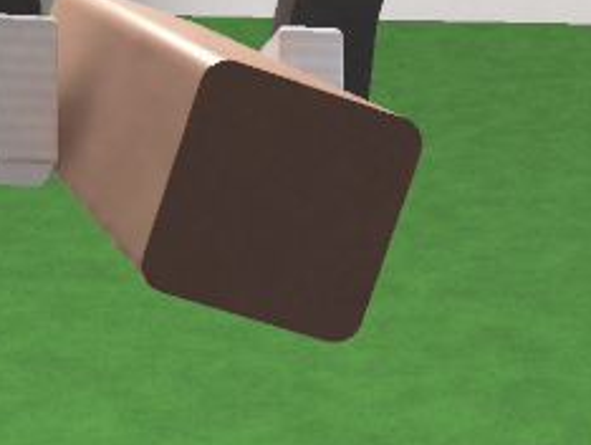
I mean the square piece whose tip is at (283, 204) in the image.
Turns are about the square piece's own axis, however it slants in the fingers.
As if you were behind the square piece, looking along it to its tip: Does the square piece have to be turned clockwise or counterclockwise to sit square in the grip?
clockwise
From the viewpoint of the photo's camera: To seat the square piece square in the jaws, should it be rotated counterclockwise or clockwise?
counterclockwise
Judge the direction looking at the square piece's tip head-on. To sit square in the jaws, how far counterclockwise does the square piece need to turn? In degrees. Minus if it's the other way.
16
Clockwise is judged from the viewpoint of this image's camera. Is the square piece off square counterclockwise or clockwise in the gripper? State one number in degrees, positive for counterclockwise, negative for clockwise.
-16
